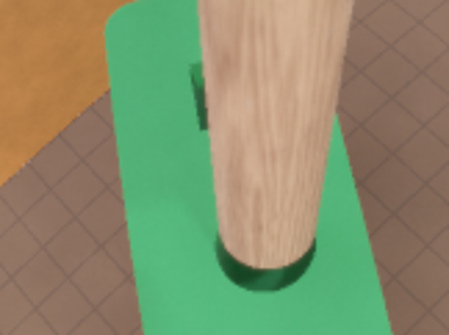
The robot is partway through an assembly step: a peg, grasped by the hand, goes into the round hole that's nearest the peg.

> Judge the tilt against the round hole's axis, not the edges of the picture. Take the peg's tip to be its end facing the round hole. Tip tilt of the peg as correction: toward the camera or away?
As correction, the tip should be tilted 3° away from the camera.

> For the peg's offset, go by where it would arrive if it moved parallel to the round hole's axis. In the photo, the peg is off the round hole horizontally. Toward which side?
The right side

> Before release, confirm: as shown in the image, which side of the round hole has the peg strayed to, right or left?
Right

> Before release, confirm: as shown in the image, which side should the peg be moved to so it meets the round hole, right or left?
Left

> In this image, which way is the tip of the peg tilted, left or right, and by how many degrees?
Left, 9 degrees

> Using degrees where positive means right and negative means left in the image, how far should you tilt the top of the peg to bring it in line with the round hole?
-9°

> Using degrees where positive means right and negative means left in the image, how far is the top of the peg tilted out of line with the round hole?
9°
